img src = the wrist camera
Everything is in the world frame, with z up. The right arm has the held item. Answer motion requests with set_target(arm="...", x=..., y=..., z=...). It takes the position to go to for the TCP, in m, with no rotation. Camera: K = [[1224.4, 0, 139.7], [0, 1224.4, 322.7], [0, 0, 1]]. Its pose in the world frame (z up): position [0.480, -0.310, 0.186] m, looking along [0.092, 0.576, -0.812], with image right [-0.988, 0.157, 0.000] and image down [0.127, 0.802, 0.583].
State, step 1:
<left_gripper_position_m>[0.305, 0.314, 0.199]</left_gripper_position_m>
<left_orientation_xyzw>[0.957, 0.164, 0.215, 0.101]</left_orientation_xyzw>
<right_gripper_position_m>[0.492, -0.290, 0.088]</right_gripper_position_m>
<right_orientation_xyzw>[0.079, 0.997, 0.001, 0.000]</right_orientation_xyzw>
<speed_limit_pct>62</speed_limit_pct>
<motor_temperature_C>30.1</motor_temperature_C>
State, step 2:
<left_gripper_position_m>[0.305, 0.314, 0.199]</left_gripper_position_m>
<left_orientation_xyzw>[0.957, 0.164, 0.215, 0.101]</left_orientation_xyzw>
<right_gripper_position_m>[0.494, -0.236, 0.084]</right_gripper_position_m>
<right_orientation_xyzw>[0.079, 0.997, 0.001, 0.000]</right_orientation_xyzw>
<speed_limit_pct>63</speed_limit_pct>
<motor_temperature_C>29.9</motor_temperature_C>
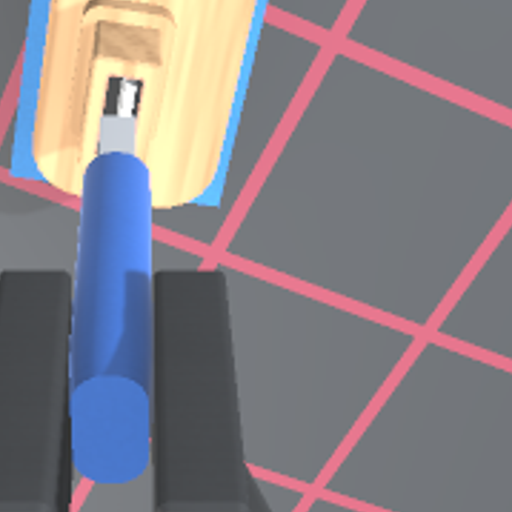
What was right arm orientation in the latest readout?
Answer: [0.079, 0.997, 0.001, 0.000]

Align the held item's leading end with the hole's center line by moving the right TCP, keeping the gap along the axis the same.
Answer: set_target(arm="right", x=0.494, y=-0.235, z=0.084)
